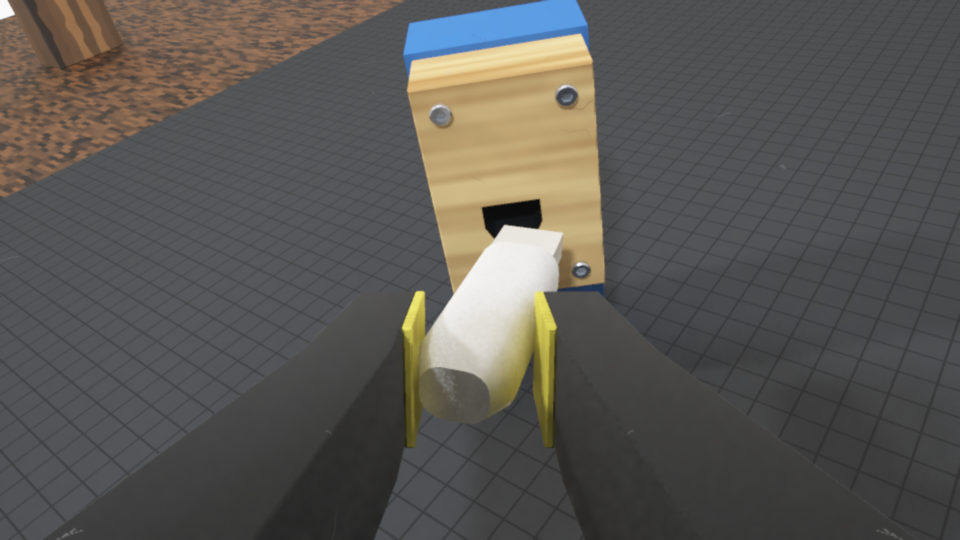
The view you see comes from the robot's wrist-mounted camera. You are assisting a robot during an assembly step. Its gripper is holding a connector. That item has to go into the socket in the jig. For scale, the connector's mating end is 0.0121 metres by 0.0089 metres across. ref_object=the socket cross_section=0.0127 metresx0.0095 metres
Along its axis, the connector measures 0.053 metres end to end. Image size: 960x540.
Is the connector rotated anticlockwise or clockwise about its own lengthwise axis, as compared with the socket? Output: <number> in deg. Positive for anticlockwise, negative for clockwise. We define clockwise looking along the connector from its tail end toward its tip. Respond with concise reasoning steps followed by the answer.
Across its tip, its midline runs from (503, 244) to (561, 252)
Matched to the socket, that would run from (504, 249) to (561, 248)
So it's rolled about 9° clockwise
Answer: -9

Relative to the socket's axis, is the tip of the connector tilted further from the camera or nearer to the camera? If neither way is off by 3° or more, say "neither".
Further

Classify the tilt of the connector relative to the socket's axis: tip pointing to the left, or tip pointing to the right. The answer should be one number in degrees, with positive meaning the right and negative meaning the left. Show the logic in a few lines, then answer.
Tip at (532, 248)
50 mm back along its center line: (459, 385)
If it were straight, that would be at (561, 447)
The difference has a component of 91.4 px to the left
At about 6.98 px/mm, that's 91.4 / 6.98 = 13.1 mm
Its tail end leans asin(13.1 / 50) = 15° that way, so its tip points to the right
Answer: 15
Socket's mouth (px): (513, 221)
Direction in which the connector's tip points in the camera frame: [0.27, -0.41, 0.87]
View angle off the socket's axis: 33°
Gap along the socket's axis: 11.3 mm
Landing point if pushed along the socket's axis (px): (528, 218)
